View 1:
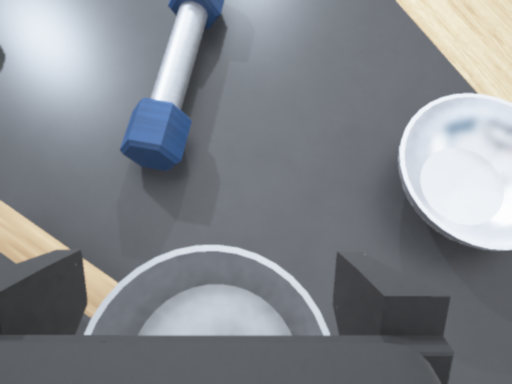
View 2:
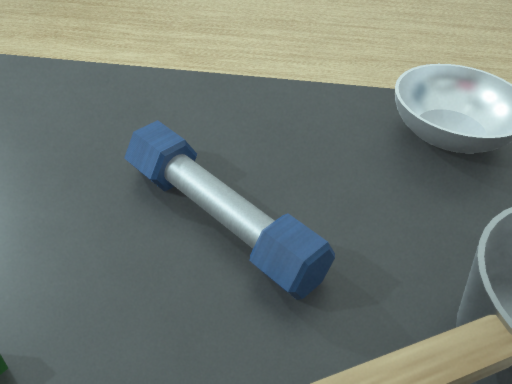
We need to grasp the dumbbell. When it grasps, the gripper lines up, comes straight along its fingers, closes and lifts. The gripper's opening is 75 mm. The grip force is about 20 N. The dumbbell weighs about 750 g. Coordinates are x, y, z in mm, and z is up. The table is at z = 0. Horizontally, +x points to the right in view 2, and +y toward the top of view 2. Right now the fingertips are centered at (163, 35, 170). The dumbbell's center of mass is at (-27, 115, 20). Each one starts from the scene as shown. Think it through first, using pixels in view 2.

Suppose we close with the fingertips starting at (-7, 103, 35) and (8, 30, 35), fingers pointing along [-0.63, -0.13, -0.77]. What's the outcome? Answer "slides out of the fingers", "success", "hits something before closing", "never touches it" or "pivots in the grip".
Open fingertips: (248, 198) and (272, 286)
Their height above the table: 35 mm
Way in: clear.
The fingers overlap it by 14 mm from their tips.
They meet a corner or a slope.
That's too steep for friction to hold.
Answer: slides out of the fingers

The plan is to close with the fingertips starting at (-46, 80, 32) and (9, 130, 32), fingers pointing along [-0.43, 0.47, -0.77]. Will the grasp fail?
Open fingertips: (188, 224) and (271, 175)
Their height above the table: 32 mm
Way in: clear.
The fingers overlap it by 7 mm from their tips.
They meet a corner or a slope.
That's too steep for friction to hold.
Answer: Yes

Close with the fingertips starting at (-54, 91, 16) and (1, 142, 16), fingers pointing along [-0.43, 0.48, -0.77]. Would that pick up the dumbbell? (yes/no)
Open fingertips: (179, 227) and (259, 181)
Their height above the table: 16 mm
Way in: clear.
The fingers overlap it by 27 mm from their tips.
Width at the pads: 24 mm
Once gripped, the pads press on it head-on.
Weight: about 750 g
Center of mass: (220, 201)
The pads can hold that.
Answer: yes

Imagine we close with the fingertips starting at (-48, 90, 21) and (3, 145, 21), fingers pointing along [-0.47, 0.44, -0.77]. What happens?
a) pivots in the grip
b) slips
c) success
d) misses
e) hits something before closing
Open fingertips: (188, 224) and (261, 173)
Their height above the table: 21 mm
Way in: clear.
The fingers overlap it by 21 mm from their tips.
Width at the pads: 23 mm
Once gripped, the pads press on it head-on.
Weight: about 750 g
Center of mass: (220, 201)
The pads can hold that.
Answer: c
